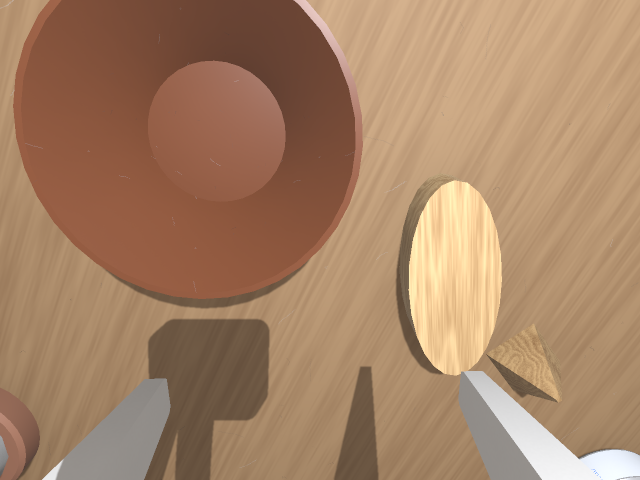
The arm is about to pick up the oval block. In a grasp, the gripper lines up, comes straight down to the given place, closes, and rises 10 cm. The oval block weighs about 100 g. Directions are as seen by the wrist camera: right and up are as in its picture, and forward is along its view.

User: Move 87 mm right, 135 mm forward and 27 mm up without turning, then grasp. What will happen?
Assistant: It's held firmly, and lifts cleanly.
